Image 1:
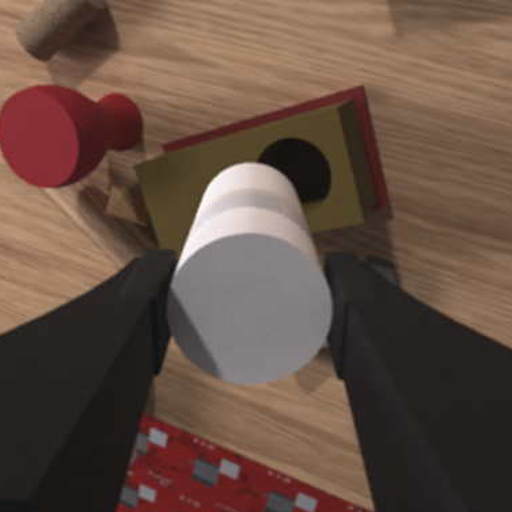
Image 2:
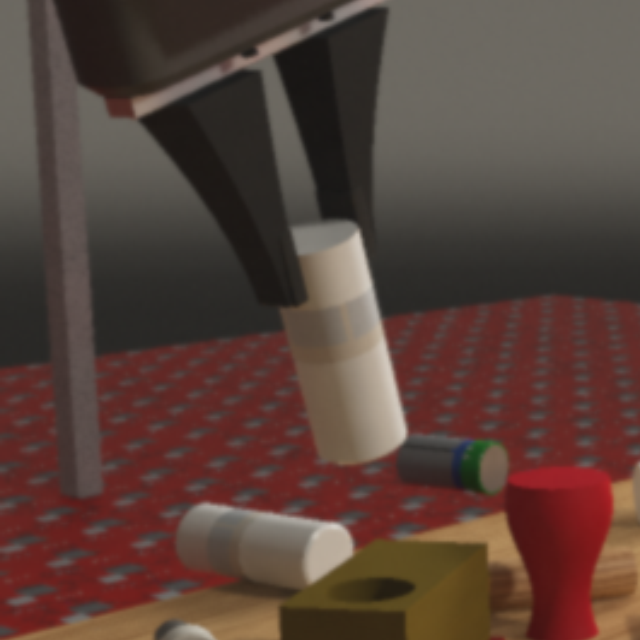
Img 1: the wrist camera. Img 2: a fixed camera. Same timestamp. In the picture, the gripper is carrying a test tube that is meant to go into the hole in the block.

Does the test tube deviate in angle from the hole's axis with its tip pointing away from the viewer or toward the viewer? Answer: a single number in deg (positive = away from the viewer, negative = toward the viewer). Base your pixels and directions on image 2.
+15
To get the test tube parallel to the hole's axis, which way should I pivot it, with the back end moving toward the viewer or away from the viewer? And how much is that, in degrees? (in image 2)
15 deg away
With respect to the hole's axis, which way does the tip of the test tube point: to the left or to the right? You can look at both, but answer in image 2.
Right
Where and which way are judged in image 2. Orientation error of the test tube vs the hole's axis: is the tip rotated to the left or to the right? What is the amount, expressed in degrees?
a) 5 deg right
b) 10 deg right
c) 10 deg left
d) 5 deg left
b
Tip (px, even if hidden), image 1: (250,211)
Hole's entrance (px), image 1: (291,178)
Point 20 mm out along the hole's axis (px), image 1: (276,190)
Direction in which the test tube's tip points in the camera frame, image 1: [0.03, -0.34, 0.94]
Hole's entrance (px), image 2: (369,589)
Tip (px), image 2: (362,444)
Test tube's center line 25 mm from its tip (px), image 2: (345,374)
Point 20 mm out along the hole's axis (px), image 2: (367,529)
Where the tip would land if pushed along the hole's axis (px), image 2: (368,590)
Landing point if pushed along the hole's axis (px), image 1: (292,178)
